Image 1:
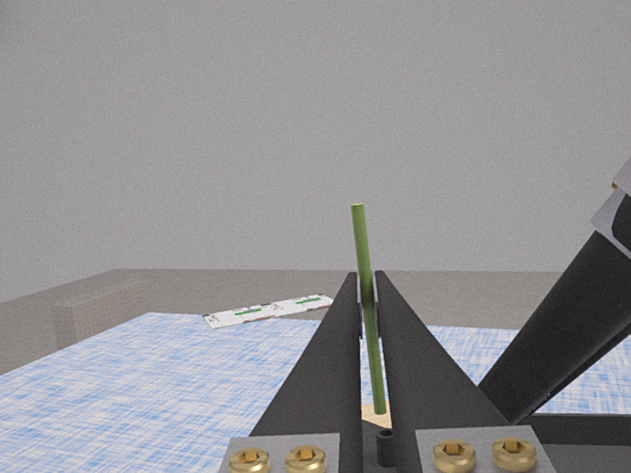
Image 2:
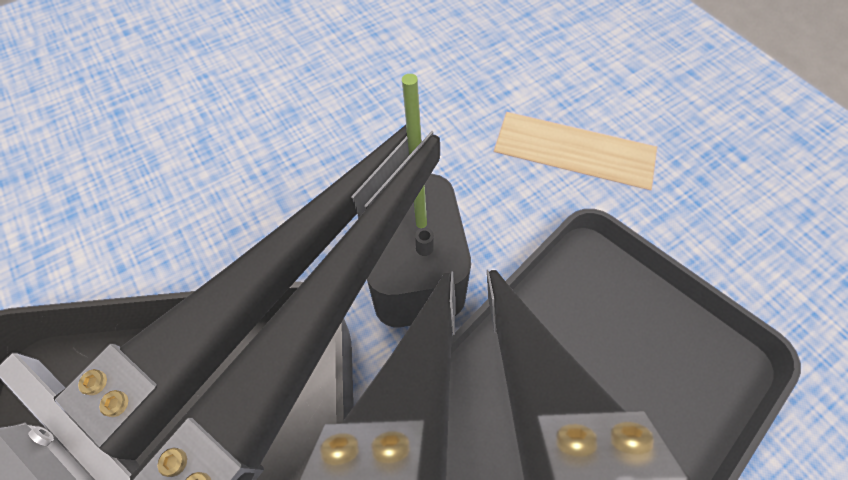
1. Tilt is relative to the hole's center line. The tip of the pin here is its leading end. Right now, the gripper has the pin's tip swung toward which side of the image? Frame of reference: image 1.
Right

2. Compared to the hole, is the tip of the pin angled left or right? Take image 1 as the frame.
Right.

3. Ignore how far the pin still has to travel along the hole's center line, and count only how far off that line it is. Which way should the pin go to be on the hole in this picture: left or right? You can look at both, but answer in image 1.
right

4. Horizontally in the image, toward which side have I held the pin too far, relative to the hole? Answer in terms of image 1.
The left.
